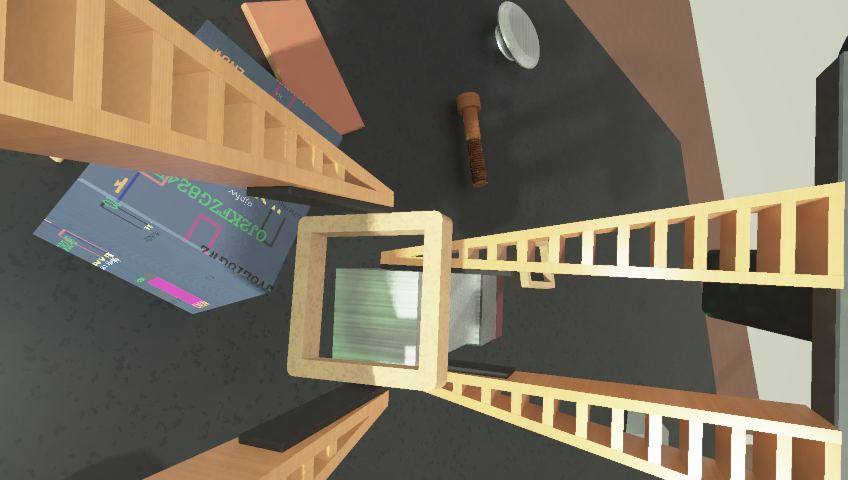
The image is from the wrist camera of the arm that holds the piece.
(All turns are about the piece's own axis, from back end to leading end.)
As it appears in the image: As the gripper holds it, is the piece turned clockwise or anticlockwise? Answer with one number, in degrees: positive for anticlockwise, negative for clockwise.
2.0

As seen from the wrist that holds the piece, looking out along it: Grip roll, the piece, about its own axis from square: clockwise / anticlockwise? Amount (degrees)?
Anticlockwise, 2.0°
